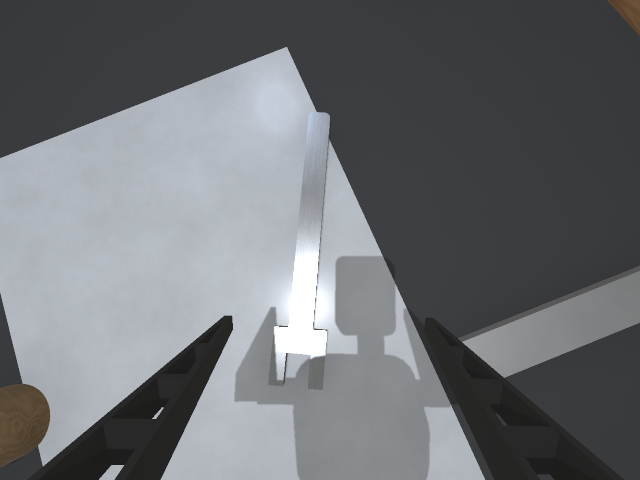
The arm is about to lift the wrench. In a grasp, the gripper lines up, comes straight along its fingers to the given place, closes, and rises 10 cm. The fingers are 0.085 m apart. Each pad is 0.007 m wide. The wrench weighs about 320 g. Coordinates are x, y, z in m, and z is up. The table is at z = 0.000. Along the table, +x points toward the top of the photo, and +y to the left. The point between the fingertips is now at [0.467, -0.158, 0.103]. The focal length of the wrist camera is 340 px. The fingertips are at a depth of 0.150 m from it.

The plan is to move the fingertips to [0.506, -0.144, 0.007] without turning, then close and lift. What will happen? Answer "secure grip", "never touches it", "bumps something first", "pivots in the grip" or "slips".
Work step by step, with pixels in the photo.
Open fingertips: [251, 260] and [366, 261]
Their height above the table: 0.007 m
Way in: clear.
The fingers overlap it by 0.005 m from their tips.
Width at the pads: 0.017 m
Once gripped, the pads press on it head-on.
Weight: about 320 g
Center of mass: [307, 254]
The pads can hold that.
Answer: secure grip

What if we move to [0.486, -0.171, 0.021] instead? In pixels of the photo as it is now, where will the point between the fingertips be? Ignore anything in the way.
[347, 287]

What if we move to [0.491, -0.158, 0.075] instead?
[327, 273]
